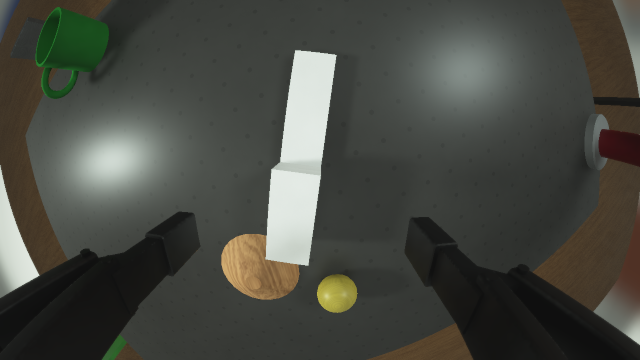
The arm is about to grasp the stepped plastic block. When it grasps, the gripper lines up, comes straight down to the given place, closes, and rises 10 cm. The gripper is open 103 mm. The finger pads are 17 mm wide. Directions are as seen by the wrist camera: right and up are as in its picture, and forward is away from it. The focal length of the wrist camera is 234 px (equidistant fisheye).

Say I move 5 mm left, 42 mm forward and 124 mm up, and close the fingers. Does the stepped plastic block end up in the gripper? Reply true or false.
false
